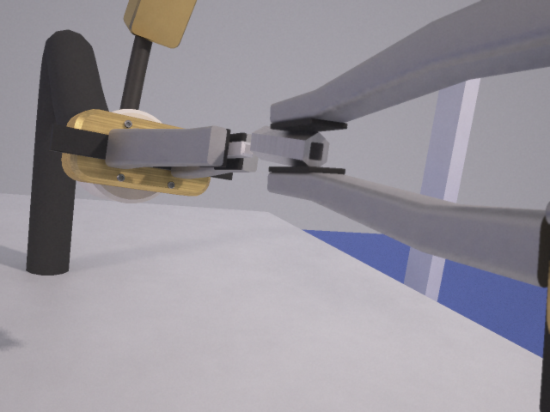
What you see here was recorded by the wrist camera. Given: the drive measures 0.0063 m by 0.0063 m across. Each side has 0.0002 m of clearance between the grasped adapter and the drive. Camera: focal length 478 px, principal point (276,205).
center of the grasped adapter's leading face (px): (262,142)
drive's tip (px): (248,149)
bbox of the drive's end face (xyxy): [242, 142, 254, 156]
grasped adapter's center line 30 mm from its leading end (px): (309,150)
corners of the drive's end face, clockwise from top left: (244,142), (254,144), (252,156), (242,154)
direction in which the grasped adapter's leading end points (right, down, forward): [-0.62, -0.20, 0.76]
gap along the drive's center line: 8.6 mm
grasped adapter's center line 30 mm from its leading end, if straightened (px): (305,139)
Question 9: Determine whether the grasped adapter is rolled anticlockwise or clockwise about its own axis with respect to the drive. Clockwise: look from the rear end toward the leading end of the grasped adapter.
anticlockwise
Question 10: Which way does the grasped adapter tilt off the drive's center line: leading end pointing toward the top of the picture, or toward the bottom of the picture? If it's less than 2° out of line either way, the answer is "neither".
up
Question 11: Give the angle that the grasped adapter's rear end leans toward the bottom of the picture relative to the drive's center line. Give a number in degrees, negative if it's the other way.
8
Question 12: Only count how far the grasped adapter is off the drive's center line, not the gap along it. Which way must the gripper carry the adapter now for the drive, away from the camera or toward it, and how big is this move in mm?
Toward the camera, 1.9 mm.
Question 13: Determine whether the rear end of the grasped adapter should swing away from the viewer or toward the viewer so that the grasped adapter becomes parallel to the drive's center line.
toward
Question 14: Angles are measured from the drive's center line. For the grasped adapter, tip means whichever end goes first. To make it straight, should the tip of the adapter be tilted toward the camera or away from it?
The tip should be tilted 4° away from the camera.
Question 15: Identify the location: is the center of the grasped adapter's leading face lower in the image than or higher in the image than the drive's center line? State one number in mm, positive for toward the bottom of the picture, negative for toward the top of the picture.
-2.4
